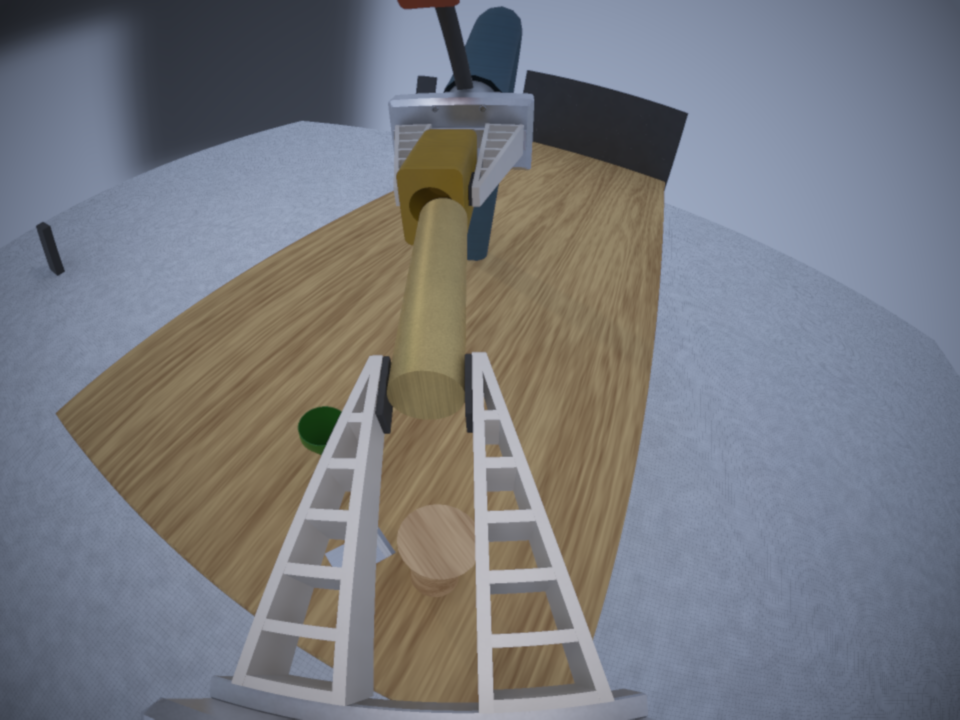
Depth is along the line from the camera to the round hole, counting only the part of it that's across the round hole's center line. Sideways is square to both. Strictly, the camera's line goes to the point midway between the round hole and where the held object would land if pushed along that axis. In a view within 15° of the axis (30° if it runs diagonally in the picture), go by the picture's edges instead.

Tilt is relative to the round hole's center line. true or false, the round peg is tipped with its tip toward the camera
false
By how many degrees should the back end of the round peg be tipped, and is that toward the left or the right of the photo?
6°, toward the left.
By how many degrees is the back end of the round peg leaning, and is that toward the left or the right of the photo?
6°, toward the right.
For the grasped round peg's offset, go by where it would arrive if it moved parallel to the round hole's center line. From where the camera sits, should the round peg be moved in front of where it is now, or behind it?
behind
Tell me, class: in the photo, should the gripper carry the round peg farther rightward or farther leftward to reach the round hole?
It should carry it farther leftward.
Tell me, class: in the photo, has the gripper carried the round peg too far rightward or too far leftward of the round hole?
It has carried it too far rightward.
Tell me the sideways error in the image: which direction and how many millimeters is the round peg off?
Right, 7 mm
